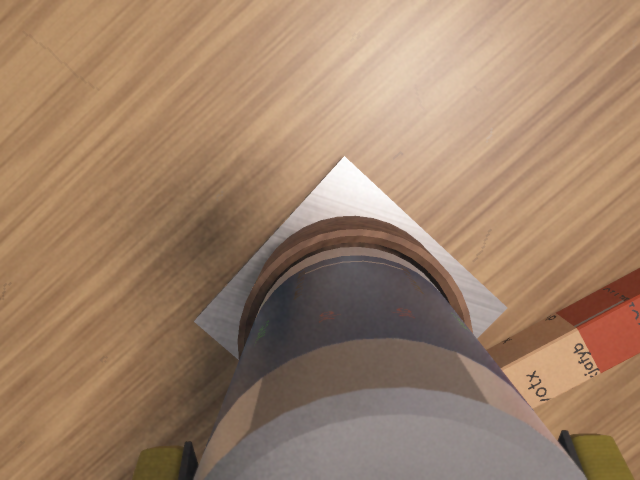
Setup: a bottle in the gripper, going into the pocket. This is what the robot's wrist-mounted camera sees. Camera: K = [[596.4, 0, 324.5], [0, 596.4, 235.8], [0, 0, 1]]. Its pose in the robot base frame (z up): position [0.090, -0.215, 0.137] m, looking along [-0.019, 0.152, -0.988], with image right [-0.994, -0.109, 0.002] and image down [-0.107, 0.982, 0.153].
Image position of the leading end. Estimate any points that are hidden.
[352, 343]
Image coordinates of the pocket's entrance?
[355, 345]
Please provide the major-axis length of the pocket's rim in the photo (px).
207 px
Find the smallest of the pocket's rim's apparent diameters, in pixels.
197 px
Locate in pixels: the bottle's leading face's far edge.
[365, 428]
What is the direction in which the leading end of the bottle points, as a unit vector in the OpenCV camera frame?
[0.00, -0.15, 0.99]
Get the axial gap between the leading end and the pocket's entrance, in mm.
0.8 mm
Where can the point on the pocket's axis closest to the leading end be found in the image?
[355, 346]
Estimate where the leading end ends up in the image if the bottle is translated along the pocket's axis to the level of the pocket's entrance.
[352, 342]
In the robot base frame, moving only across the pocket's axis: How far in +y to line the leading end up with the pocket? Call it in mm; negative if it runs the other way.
0.7
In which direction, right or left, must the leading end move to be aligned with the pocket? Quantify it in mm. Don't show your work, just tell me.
Right, 0.5 mm
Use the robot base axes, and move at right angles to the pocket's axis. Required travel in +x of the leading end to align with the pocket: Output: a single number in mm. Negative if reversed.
-0.8
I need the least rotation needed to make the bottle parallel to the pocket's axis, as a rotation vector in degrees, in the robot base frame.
[0, 0, 0]
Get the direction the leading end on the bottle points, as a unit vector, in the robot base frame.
[0.00, 0.00, -1.00]
